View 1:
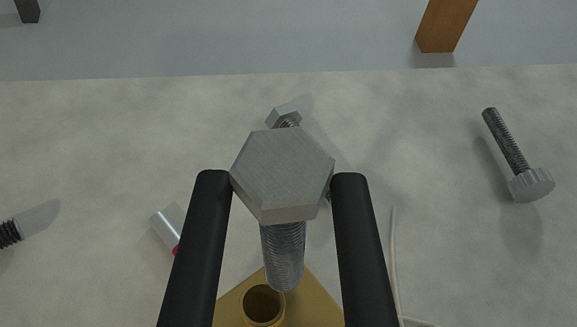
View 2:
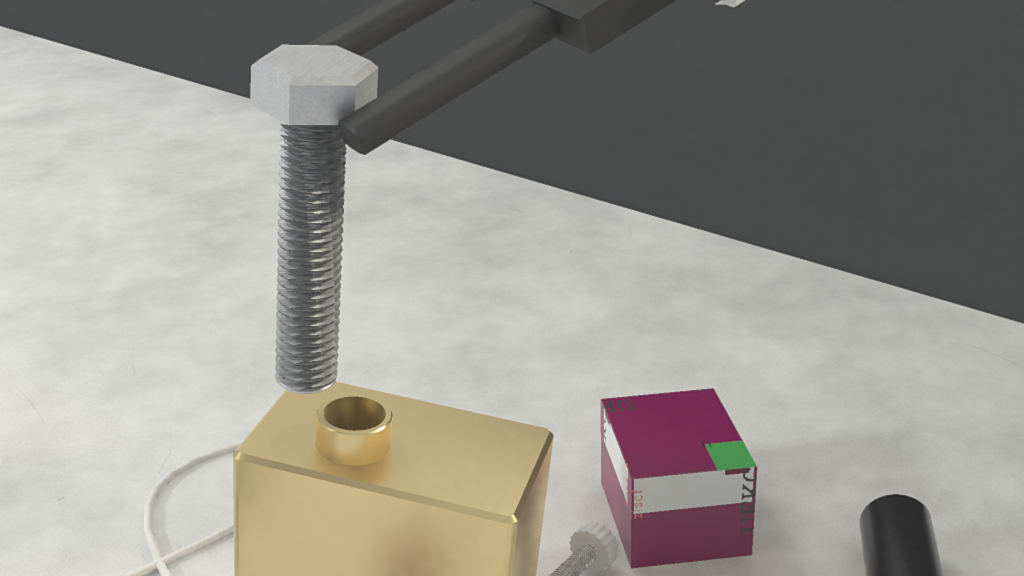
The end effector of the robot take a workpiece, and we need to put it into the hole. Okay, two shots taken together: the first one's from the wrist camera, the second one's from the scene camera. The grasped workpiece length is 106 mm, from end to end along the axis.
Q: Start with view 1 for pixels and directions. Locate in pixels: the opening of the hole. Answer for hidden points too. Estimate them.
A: (261, 303)
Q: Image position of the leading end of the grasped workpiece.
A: (283, 274)
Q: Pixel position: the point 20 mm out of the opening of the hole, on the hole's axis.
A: (260, 290)
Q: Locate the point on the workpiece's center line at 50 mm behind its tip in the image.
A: (283, 233)
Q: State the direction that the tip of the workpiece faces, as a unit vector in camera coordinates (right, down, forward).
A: [0.00, 0.54, 0.84]
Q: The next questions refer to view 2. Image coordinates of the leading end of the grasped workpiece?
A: (306, 378)
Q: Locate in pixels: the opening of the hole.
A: (354, 413)
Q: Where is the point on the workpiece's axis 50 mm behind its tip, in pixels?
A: (310, 239)
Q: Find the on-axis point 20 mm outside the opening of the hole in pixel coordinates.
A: (356, 360)
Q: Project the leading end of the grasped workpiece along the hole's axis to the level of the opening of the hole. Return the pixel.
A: (305, 406)
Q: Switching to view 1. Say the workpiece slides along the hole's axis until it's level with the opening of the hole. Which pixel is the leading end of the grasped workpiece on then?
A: (283, 281)
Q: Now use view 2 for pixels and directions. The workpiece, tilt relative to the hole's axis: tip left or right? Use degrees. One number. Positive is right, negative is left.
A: 0
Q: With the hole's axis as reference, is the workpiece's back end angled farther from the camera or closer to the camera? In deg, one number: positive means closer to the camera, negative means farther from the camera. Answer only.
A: 1
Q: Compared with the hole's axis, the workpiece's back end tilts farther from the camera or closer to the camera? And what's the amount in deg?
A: Closer, 1°
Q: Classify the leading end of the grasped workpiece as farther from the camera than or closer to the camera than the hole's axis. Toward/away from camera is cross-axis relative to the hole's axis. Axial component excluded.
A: Farther
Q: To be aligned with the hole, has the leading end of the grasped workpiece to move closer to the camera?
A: Yes
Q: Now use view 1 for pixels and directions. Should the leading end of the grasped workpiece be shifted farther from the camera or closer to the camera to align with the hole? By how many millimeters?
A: Closer, 11 mm
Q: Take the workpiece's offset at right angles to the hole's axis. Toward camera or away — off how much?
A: 11 mm away from the camera.
